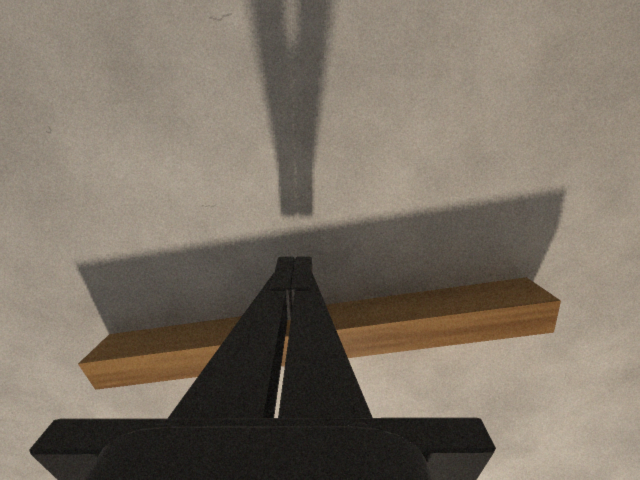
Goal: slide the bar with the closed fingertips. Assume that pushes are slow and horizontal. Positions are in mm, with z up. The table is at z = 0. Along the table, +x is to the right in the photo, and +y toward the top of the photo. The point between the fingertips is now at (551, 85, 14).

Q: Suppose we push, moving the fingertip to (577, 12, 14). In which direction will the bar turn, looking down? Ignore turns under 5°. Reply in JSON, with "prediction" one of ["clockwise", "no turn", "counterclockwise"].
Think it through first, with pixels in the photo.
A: The push goes from (295, 271) to (346, 389).
In the photo, it goes mostly down.
The center of mass is at (310, 333). Projected to the push's height, it's at (310, 338).
The push's line passes right of the center of mass.
Pushing down, right of the center of mass, turns it clockwise.
Answer: {"prediction": "clockwise"}
